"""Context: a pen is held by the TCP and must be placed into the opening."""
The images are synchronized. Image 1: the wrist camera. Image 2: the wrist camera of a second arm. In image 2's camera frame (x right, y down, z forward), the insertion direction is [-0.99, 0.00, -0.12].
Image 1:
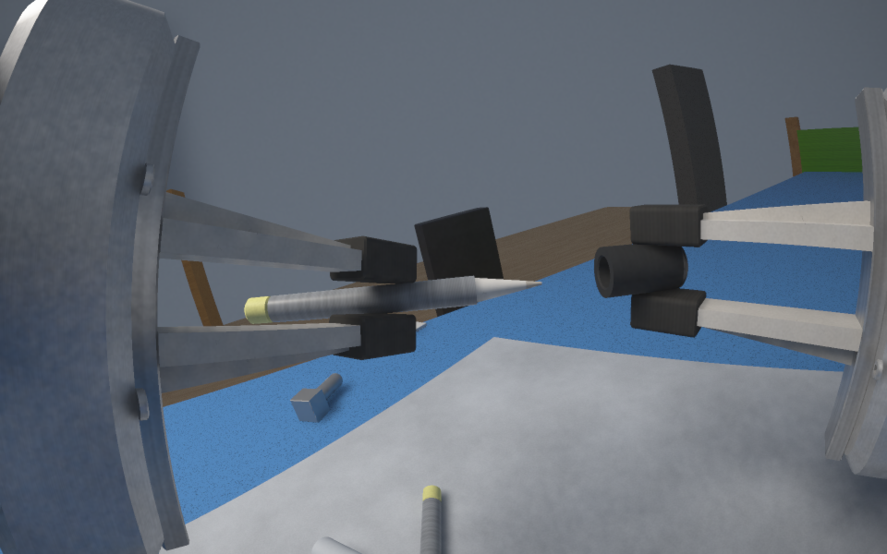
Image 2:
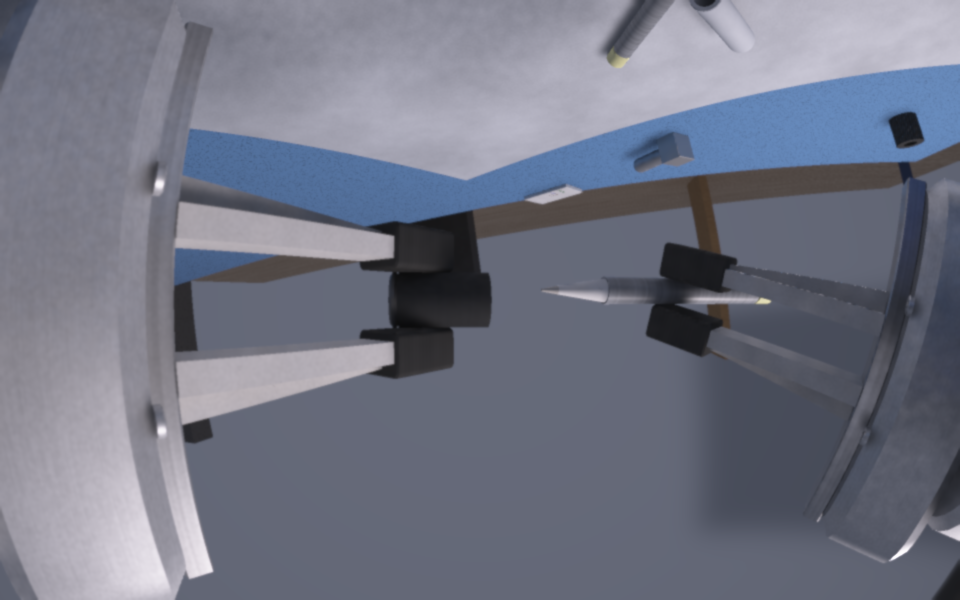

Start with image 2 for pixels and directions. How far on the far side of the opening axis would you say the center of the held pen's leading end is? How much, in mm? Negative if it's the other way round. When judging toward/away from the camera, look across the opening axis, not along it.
7
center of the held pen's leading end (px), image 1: (541, 283)
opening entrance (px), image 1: (603, 272)
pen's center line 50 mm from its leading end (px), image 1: (375, 299)
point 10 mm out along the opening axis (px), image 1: (571, 276)
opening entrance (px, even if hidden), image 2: (487, 299)
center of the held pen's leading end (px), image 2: (541, 289)
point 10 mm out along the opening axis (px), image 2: (523, 299)
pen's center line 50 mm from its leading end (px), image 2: (682, 291)
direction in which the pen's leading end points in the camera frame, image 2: [-0.99, 0.00, -0.12]
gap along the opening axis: 17 mm
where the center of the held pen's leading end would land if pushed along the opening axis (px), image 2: (484, 289)
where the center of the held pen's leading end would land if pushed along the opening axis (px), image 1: (594, 277)
